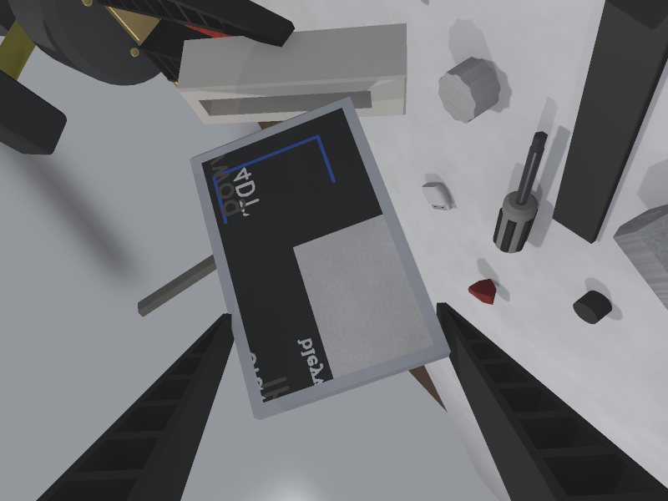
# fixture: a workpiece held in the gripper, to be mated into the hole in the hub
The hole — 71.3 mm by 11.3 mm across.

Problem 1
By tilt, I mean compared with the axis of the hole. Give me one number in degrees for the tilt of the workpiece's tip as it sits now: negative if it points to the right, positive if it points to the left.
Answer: +19°
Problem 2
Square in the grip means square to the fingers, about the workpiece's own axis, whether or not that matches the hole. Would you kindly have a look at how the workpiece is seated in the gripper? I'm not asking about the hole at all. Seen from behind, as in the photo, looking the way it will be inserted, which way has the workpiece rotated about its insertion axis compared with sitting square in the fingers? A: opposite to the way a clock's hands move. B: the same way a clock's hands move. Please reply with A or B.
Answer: A
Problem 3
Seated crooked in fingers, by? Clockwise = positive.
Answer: -9°
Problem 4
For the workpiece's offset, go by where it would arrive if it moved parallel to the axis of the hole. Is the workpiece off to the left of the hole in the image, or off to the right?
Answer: It's off to the left.
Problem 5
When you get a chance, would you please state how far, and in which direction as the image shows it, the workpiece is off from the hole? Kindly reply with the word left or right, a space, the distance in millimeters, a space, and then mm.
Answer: left 5 mm
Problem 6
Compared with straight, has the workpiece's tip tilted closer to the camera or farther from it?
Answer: Farther from the camera.
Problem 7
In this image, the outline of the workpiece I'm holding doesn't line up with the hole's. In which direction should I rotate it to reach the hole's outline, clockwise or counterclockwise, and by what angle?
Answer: Clockwise, 2°.
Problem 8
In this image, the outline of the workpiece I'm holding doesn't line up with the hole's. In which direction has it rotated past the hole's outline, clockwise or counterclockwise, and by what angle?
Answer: Counterclockwise, 2°.
